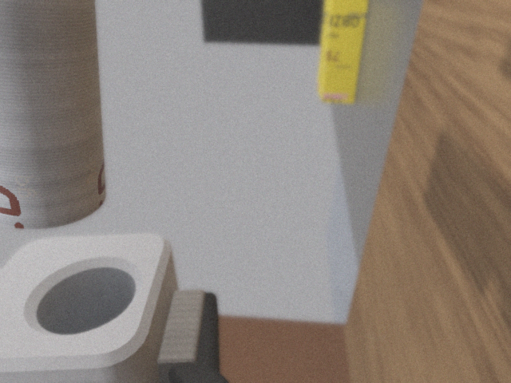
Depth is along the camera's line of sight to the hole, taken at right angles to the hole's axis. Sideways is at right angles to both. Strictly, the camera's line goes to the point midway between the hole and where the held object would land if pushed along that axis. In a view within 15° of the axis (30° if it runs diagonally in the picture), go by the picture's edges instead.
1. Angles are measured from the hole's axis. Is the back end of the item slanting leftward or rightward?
It slants rightward.
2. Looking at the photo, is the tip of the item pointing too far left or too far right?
It's pointing too far left.
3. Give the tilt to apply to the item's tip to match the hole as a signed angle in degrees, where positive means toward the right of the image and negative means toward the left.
+8°
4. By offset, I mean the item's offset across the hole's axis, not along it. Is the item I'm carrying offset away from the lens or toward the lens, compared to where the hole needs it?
It's offset toward the lens.
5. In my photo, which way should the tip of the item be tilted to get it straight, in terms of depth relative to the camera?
Toward the camera
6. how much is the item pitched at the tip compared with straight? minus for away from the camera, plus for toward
-7°
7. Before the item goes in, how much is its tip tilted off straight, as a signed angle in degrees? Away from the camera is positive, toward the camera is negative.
+7°
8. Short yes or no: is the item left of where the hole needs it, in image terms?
Yes
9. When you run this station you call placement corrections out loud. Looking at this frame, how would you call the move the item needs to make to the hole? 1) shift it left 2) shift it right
2
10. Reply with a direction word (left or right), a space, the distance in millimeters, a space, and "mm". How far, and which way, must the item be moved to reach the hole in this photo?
right 1.3 mm
